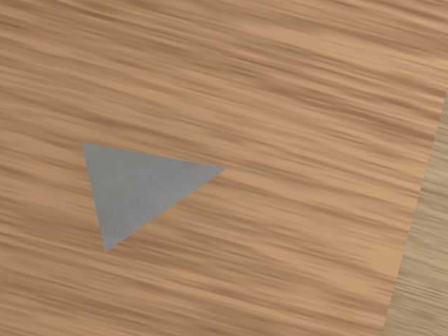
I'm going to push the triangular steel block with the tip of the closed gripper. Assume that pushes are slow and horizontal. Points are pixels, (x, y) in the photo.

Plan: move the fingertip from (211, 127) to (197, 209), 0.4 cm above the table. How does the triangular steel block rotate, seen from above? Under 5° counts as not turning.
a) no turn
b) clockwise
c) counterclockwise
b
